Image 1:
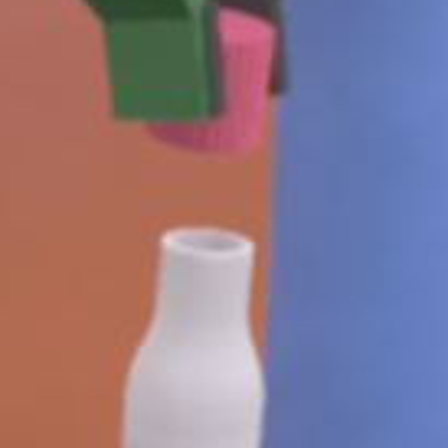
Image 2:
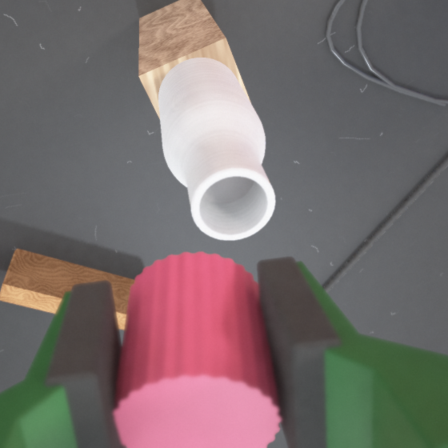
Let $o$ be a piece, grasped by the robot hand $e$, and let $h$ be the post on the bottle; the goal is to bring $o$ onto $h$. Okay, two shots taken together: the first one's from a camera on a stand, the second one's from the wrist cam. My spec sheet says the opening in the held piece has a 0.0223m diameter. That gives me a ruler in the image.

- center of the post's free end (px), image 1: x=207, y=241
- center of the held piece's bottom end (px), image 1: x=202, y=132
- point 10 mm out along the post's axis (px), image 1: x=210, y=200
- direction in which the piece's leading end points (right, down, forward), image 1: [-0.11, 0.93, 0.35]
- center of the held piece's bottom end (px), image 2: x=194, y=300
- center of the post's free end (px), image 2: x=233, y=206
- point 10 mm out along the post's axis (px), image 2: x=240, y=229
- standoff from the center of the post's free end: 2.84 cm
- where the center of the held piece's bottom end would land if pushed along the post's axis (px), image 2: x=183, y=220
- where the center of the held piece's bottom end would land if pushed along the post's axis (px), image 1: x=192, y=255
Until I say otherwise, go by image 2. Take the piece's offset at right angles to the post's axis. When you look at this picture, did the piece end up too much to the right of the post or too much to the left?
left
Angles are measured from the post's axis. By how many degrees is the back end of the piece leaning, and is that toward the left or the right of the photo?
6°, toward the left.
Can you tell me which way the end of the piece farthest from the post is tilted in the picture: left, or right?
Left
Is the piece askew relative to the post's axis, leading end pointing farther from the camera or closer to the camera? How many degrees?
4 degrees closer
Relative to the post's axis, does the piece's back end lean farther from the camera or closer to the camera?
farther
